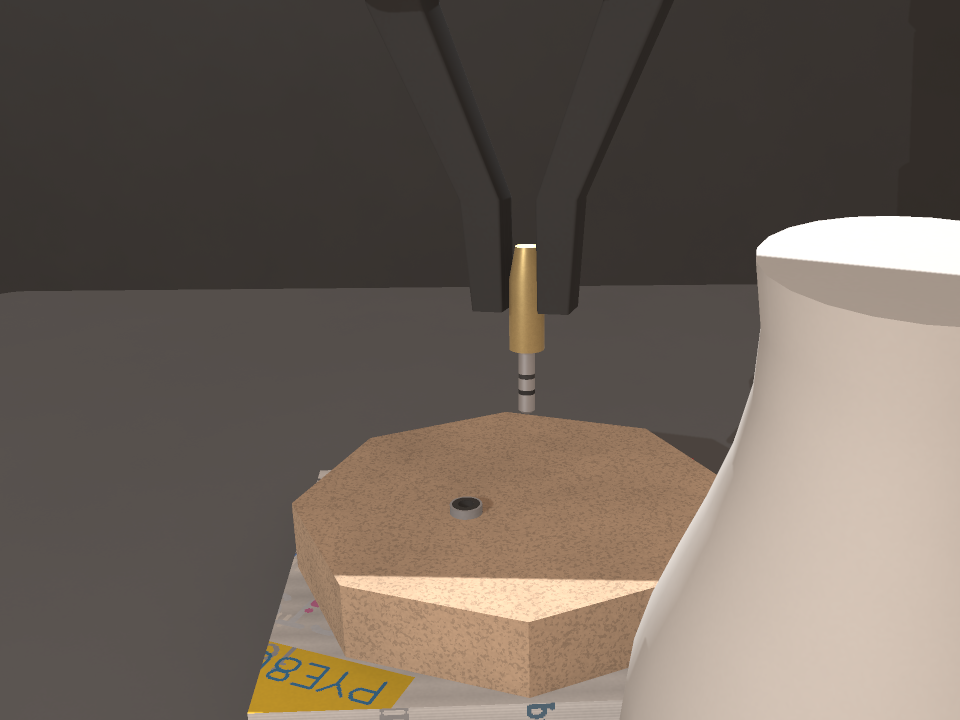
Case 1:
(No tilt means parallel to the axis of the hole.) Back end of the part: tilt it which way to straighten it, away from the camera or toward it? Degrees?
Toward the camera, 2°
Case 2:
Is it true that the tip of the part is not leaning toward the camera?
No
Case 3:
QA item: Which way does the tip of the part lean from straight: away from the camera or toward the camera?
The tip leans 2° toward the camera.
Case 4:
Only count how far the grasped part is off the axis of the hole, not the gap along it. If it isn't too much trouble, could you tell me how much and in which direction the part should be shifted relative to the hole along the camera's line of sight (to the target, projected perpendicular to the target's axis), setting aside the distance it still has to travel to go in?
16.3 mm away from the camera
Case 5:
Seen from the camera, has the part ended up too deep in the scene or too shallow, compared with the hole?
Too shallow
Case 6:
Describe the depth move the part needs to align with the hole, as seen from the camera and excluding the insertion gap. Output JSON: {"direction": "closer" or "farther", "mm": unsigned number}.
{"direction": "farther", "mm": 16.3}
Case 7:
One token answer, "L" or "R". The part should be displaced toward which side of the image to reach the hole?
L
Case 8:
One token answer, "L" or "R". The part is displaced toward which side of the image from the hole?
R
